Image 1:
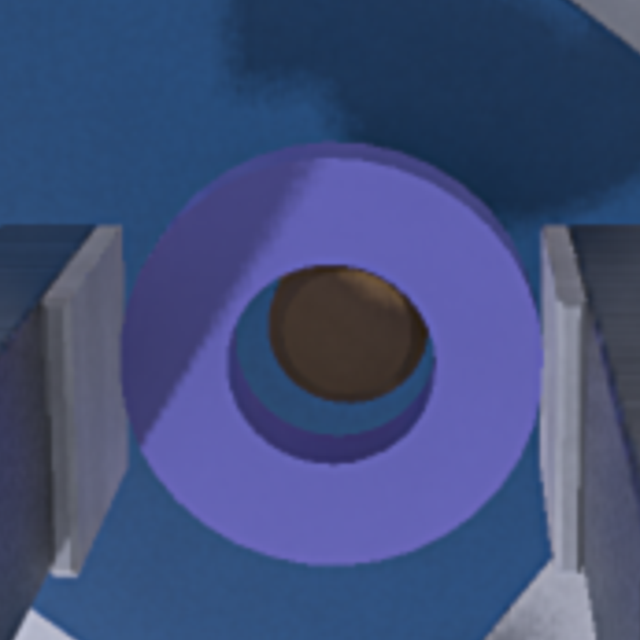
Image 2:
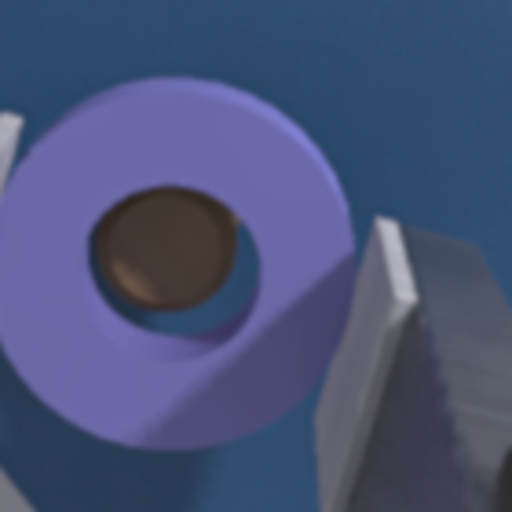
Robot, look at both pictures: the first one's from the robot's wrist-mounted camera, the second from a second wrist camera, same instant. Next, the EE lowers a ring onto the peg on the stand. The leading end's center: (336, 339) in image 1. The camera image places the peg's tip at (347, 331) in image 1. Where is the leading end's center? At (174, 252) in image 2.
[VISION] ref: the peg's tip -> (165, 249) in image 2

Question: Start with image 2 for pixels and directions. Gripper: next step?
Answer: It's lined up and straight, so push it straight on.
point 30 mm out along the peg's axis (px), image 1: (324, 459)
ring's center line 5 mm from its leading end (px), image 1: (332, 357)
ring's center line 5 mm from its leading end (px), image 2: (171, 267)
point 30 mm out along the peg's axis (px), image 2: (143, 357)
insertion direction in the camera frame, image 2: [0.00, -0.15, 0.99]
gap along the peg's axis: 0.11 cm
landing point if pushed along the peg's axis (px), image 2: (175, 248)
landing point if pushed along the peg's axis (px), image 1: (337, 335)
